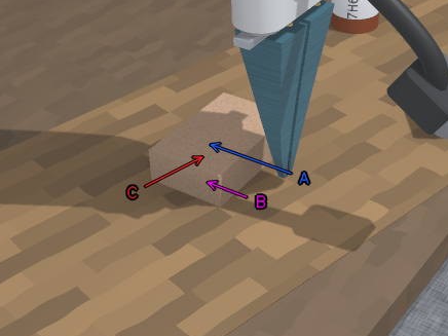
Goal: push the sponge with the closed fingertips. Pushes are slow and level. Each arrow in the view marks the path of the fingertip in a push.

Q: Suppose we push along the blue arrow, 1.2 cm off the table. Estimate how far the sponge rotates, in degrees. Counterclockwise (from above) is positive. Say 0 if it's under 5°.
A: 0
